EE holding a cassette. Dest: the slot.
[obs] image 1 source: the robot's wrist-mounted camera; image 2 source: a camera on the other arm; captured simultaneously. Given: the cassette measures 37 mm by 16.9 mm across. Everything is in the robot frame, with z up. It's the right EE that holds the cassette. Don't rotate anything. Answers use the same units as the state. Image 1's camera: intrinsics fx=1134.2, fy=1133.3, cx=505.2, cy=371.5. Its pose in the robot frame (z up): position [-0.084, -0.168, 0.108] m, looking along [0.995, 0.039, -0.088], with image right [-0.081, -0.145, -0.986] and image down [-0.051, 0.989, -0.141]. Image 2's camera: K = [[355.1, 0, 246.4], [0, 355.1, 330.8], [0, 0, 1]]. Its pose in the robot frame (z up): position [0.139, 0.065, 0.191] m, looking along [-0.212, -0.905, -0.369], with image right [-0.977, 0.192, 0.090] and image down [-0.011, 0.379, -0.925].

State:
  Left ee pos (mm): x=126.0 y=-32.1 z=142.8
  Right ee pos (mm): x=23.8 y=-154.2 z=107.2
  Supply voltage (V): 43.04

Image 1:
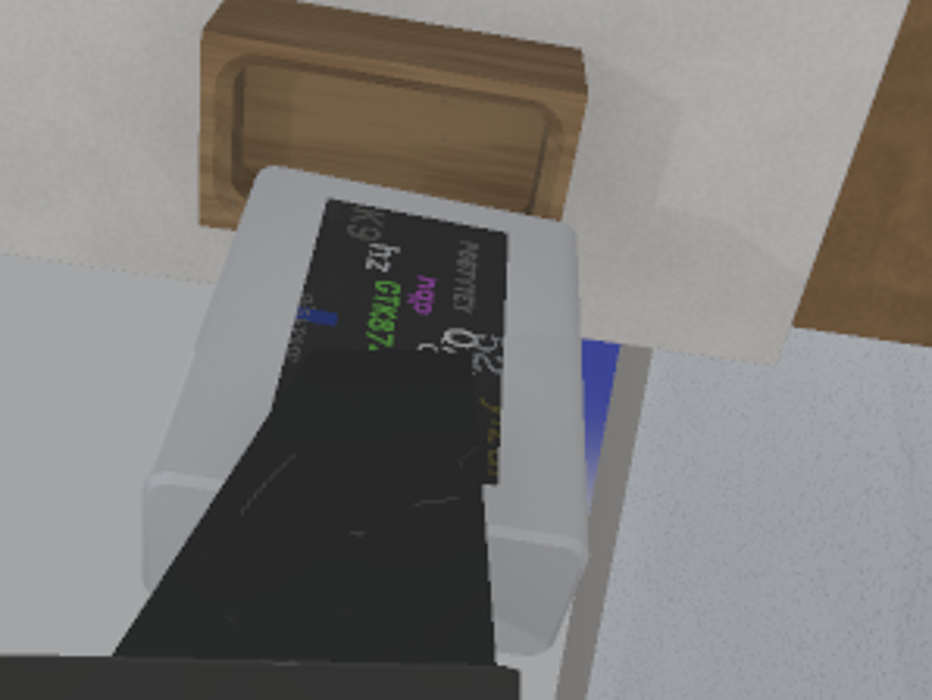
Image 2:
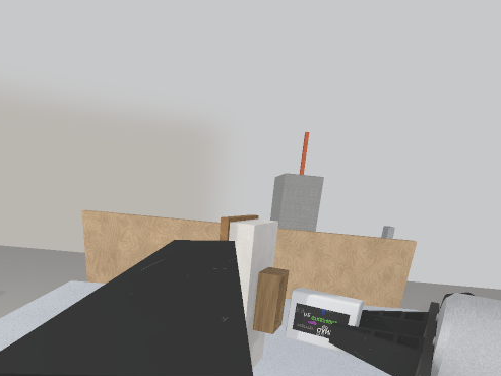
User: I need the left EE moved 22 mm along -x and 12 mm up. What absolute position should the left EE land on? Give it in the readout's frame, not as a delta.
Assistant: x=104.0 y=-32.1 z=154.8
